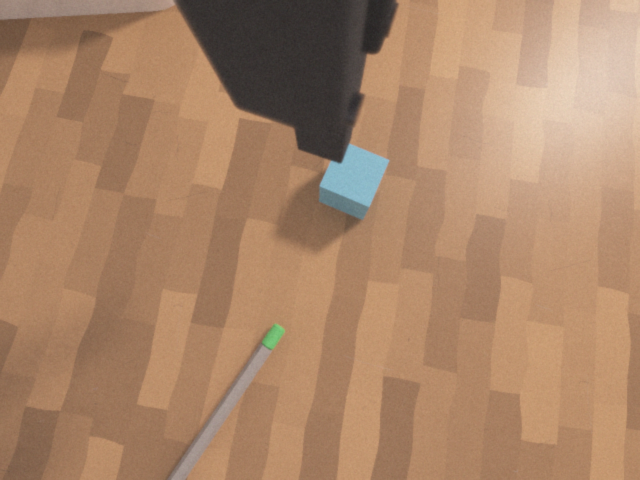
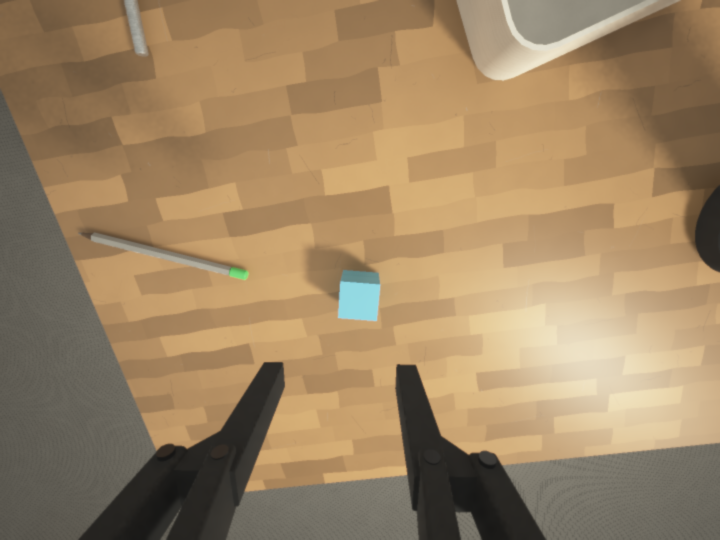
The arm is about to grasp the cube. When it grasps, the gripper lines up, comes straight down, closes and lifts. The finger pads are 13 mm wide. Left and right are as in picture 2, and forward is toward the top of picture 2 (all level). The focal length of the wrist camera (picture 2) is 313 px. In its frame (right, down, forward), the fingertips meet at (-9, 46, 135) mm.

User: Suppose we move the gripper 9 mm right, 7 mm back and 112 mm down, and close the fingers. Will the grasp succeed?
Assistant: Yes.

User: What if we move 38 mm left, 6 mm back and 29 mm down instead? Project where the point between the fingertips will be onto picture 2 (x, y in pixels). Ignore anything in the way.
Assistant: (272, 351)

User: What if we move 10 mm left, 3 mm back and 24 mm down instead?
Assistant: (323, 351)
